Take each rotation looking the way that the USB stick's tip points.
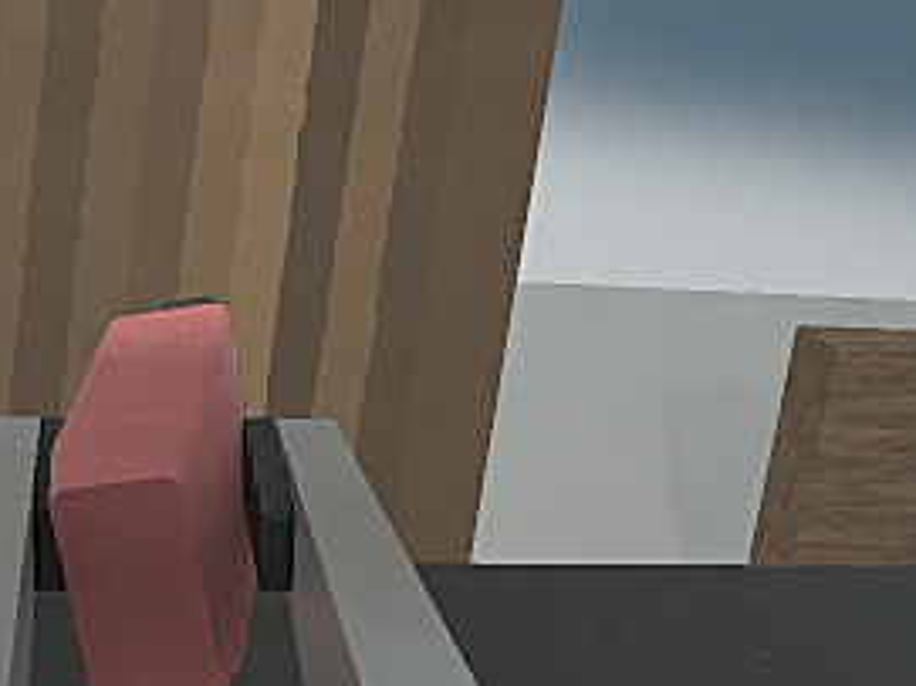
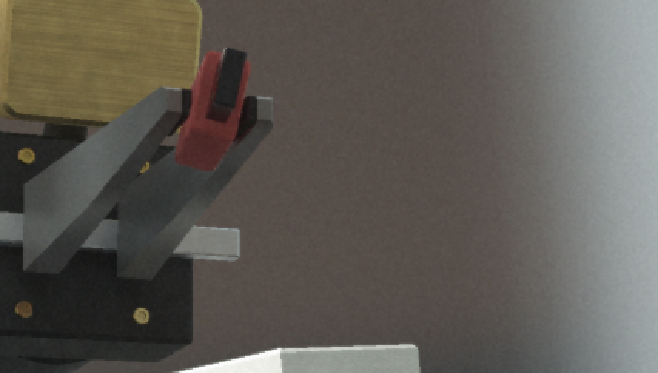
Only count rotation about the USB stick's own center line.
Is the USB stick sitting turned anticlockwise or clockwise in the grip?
anticlockwise

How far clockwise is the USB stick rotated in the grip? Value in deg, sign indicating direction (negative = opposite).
-12

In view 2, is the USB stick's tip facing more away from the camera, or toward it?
toward
